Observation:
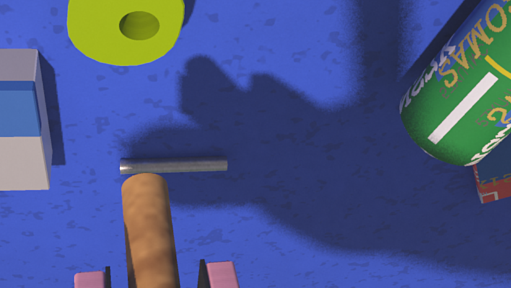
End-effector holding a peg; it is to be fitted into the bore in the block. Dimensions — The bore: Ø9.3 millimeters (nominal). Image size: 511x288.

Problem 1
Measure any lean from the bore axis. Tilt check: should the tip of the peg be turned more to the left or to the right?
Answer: right
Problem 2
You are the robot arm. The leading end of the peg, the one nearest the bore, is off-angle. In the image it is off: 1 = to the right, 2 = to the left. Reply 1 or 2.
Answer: 2
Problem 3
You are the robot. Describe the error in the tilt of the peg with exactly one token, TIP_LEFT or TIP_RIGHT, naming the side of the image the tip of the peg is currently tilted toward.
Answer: TIP_LEFT
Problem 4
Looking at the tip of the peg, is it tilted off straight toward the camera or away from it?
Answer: Away
